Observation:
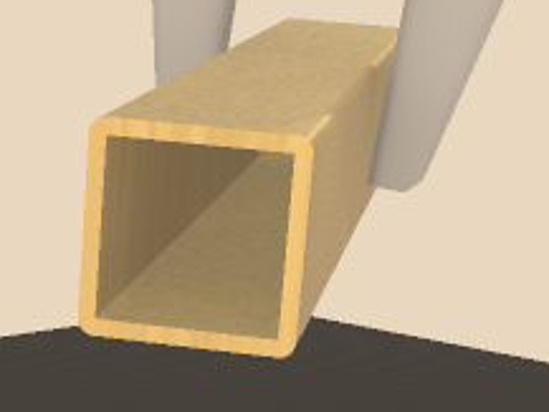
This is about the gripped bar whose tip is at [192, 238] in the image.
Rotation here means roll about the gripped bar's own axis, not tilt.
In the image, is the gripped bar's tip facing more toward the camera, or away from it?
Toward

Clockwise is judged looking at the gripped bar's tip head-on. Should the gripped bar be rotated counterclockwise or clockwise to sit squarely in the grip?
Clockwise

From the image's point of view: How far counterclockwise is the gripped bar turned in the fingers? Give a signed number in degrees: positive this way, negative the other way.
6
